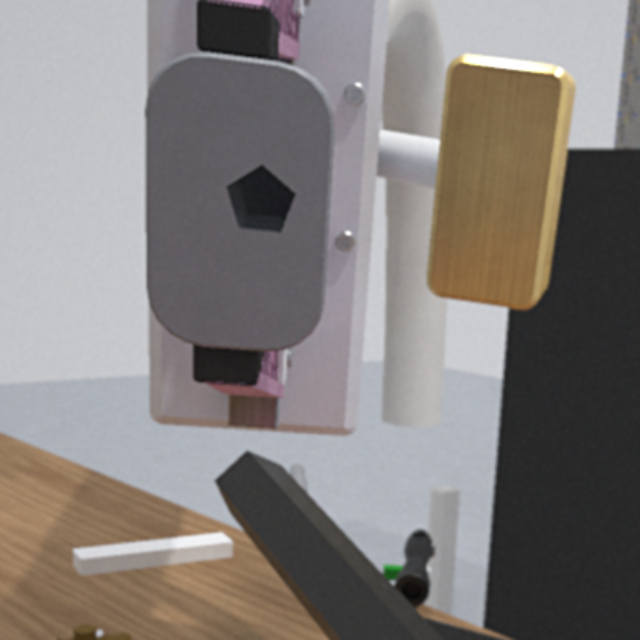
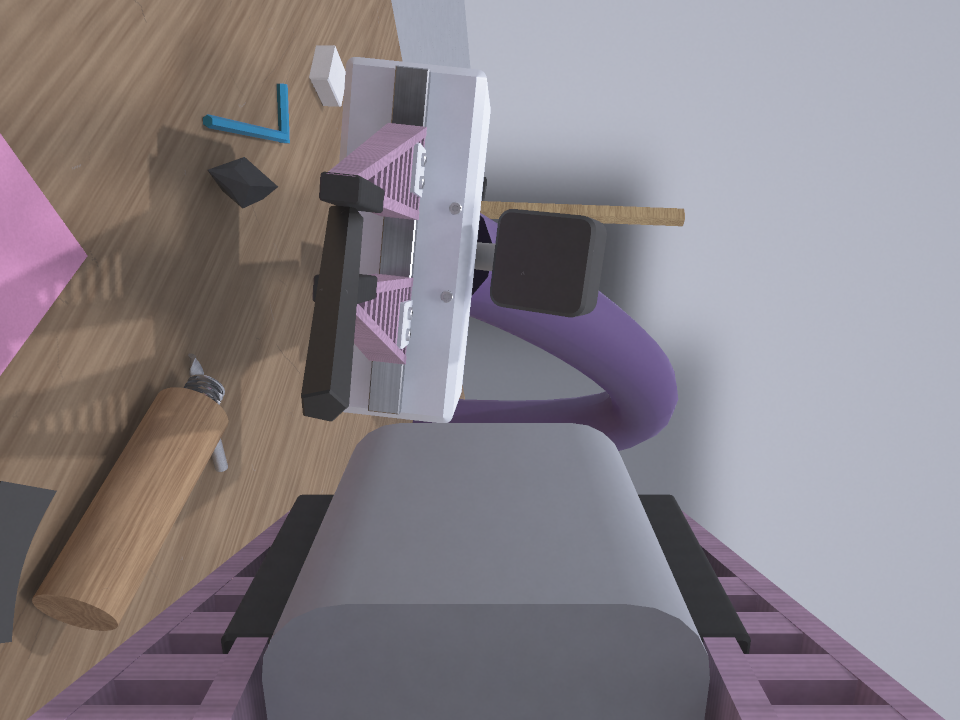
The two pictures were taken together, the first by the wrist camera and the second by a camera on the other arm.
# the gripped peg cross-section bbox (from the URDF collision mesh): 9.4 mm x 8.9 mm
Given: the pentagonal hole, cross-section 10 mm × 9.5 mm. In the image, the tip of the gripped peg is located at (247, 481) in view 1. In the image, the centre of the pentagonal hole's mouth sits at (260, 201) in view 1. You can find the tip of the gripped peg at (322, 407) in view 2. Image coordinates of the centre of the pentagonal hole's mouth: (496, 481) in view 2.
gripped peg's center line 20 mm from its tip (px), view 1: (311, 555)
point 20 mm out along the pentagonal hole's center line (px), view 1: (251, 219)
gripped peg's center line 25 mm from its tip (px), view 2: (332, 323)
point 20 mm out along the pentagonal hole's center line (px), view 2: (495, 428)
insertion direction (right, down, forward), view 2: [0.00, 0.31, -0.95]
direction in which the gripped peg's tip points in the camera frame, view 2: [0.09, 0.69, -0.71]
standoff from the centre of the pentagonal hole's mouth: 27.5 mm
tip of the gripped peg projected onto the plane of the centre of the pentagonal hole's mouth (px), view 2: (280, 475)
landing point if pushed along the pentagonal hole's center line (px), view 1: (259, 416)

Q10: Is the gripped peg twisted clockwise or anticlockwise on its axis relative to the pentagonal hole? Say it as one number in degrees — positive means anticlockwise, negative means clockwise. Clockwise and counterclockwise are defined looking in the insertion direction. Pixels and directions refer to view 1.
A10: 6

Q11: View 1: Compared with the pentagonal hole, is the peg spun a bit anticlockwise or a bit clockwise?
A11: anticlockwise

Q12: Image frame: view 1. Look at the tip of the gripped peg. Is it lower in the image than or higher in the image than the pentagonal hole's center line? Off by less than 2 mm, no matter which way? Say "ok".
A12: lower

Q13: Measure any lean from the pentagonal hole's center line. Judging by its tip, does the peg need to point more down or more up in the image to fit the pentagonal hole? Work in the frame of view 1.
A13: down

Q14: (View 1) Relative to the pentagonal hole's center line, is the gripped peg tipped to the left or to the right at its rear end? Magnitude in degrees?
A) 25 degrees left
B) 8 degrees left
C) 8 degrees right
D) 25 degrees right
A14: D

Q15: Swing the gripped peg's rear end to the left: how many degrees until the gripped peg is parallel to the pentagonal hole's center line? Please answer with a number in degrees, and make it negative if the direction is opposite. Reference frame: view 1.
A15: 25

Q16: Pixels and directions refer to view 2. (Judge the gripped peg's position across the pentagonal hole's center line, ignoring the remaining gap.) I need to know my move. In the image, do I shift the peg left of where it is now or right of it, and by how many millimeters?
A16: Right of it, 32.1 mm

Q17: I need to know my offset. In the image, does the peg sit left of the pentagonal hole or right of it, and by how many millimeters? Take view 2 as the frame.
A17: Left of it, 32.1 mm
